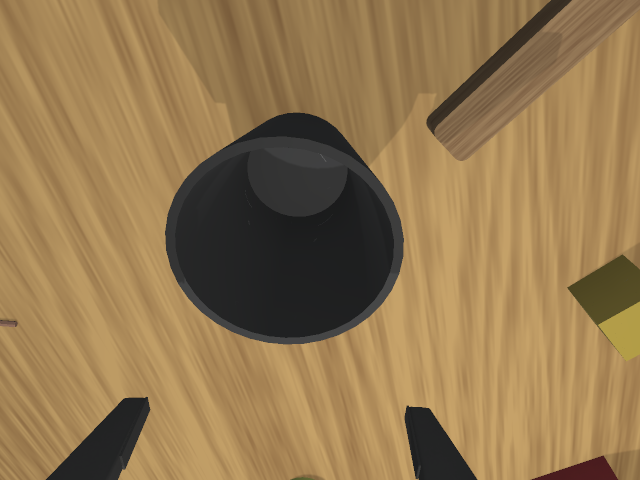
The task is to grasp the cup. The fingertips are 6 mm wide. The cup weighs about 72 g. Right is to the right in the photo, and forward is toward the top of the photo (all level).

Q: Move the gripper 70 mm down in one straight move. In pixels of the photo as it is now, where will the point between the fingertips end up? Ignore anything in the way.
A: (291, 283)

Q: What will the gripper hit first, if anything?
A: Nothing

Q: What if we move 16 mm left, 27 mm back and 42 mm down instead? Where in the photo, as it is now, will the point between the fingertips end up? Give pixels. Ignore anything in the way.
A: (251, 372)

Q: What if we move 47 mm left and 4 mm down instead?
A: (133, 395)

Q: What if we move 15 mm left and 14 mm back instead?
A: (233, 437)

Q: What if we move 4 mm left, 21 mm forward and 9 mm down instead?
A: (263, 338)
